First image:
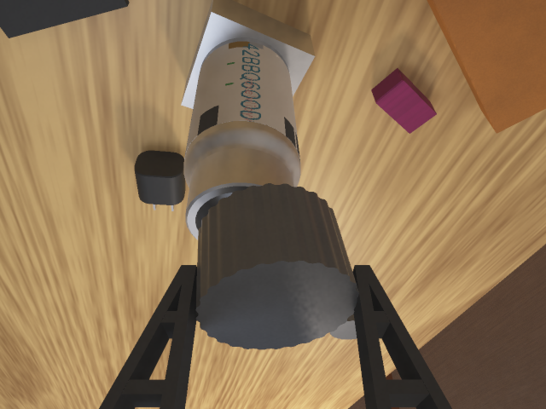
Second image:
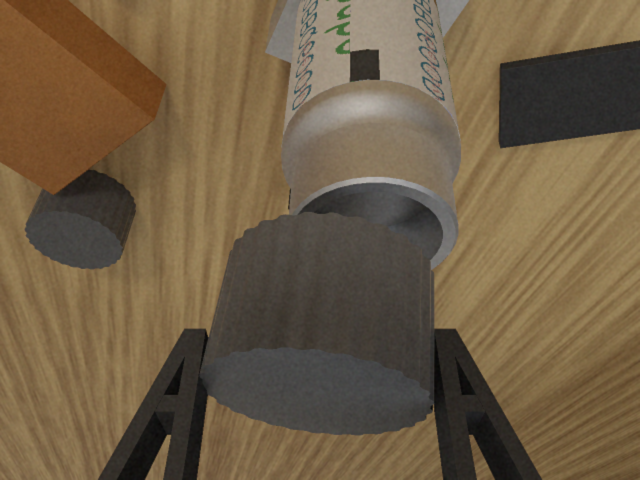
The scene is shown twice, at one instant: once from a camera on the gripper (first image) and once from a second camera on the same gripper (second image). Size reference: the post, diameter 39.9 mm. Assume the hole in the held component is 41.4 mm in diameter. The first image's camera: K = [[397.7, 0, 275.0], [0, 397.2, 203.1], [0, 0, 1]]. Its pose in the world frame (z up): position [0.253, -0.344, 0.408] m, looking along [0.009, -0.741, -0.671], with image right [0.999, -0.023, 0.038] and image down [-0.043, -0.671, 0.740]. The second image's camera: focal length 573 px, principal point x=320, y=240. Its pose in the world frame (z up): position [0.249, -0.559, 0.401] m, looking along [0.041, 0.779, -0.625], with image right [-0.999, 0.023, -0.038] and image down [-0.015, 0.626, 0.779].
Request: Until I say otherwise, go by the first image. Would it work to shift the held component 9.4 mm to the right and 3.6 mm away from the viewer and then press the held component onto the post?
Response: Not yet. That move goes the wrong way. Swing the held component's rear end 4° to the left and 4° away from the viewer, pivoting on its leading end. Move the held component 9.4 mm to the left and 3.6 mm away from the viewer. Then guide it straight on.
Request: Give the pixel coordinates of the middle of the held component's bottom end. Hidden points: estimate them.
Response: x=268, y=235
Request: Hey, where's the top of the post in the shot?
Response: x=241, y=223
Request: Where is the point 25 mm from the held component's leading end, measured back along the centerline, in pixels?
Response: x=277, y=298
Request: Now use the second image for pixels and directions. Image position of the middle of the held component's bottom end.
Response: x=330, y=275
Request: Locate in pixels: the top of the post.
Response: x=372, y=239
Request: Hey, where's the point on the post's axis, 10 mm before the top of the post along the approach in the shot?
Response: x=372, y=274
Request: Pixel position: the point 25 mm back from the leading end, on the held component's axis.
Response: x=317, y=378
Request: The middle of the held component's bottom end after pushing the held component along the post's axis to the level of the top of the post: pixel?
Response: x=331, y=247
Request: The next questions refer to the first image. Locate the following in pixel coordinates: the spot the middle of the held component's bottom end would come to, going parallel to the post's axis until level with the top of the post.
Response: x=267, y=217
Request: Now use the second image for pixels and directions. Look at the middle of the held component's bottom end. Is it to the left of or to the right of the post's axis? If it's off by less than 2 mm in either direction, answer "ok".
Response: left
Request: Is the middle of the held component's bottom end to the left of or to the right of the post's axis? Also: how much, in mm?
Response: left, 9.6 mm
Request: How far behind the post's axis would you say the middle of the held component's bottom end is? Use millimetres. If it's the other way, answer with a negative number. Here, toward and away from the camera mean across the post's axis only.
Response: 2.9
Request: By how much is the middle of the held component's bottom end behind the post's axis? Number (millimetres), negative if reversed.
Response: 2.9
